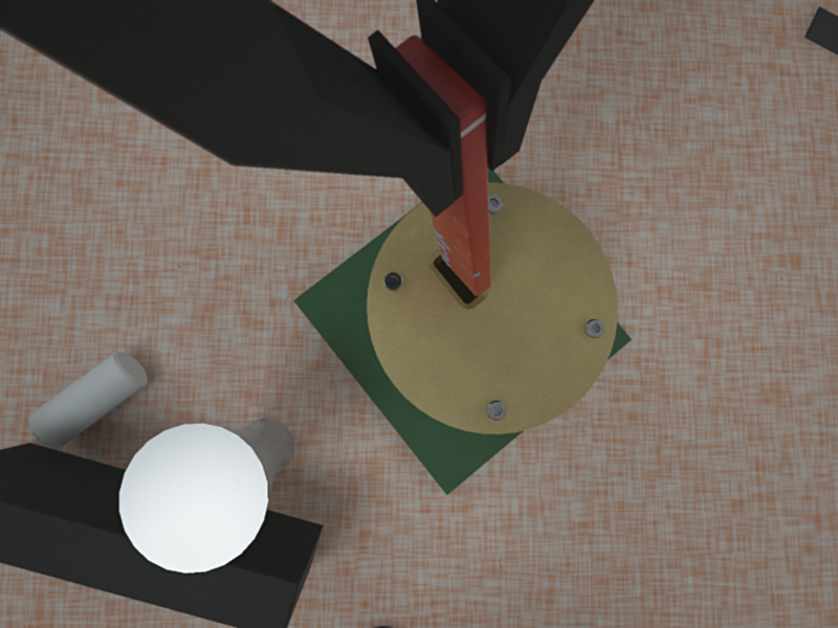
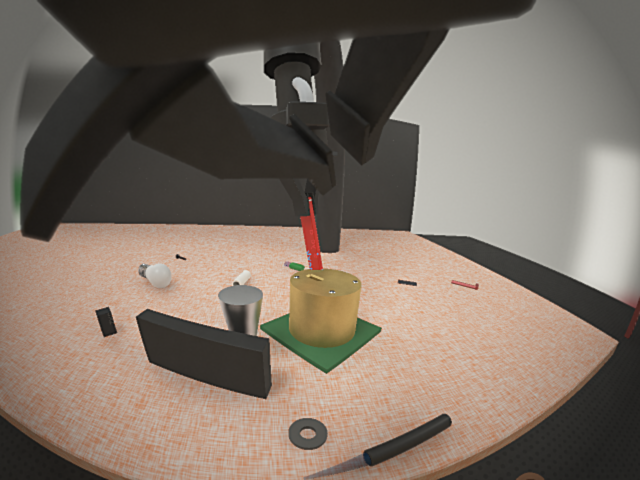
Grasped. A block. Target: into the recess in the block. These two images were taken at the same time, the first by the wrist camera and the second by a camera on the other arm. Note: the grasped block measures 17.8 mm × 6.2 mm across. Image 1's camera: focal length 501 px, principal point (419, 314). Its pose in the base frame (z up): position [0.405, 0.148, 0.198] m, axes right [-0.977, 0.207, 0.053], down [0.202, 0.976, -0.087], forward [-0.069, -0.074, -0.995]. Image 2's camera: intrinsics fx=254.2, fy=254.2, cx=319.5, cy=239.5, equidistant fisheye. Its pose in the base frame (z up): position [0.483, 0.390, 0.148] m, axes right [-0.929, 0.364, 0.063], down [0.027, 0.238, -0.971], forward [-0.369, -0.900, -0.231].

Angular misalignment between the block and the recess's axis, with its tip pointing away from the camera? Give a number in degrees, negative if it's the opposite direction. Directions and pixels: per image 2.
-8.9
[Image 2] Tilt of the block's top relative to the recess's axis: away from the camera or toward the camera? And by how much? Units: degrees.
Away, 8.9 degrees
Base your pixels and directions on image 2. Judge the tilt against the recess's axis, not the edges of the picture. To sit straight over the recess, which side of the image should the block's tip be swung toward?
Left
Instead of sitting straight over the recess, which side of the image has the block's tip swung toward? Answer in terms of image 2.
Right
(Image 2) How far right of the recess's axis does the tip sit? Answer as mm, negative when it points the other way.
1.2
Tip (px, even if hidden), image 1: (466, 271)
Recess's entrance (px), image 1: (458, 276)
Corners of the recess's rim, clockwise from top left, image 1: (431, 260), (449, 247), (485, 291), (467, 305)
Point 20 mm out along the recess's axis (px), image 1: (467, 265)
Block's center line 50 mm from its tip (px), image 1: (453, 190)
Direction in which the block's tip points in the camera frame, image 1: [0.15, 0.27, 0.95]
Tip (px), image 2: (316, 269)
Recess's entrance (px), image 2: (314, 277)
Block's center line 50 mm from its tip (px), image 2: (309, 227)
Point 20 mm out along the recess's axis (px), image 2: (315, 261)
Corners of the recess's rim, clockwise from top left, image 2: (306, 275), (311, 274), (322, 279), (318, 280)
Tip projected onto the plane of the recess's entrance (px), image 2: (315, 277)
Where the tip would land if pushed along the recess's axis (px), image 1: (461, 277)
